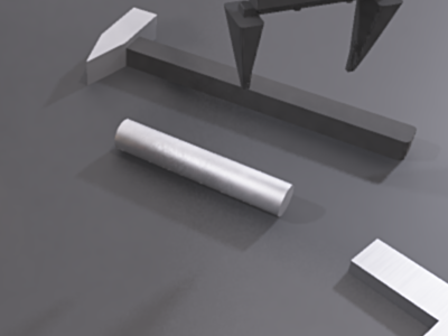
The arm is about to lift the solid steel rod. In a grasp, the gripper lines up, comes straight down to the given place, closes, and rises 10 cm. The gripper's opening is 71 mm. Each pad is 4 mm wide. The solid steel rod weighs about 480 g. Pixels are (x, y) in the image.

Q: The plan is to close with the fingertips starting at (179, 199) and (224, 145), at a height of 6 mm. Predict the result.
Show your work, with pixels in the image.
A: Way in: clear.
The fingers overlap it by 18 mm from their tips.
Width at the pads: 23 mm
Once gripped, the pads press on it head-on.
Weight: about 480 g
Center of mass: (200, 165), 2 mm horizontally from the middle of where it's gripped
The pads can hold that.
Answer: It's held firmly, and lifts cleanly.
